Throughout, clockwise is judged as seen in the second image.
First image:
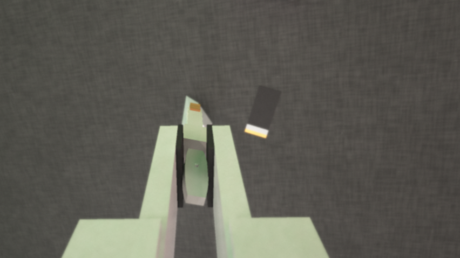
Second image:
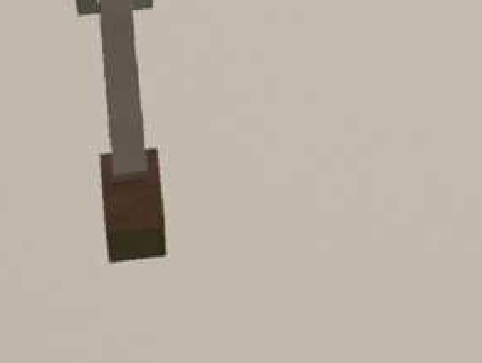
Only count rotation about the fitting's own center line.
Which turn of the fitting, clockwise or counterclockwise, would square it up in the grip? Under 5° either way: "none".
Clockwise

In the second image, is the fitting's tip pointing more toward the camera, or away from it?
Toward

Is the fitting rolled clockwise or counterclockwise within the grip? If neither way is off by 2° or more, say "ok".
Counterclockwise
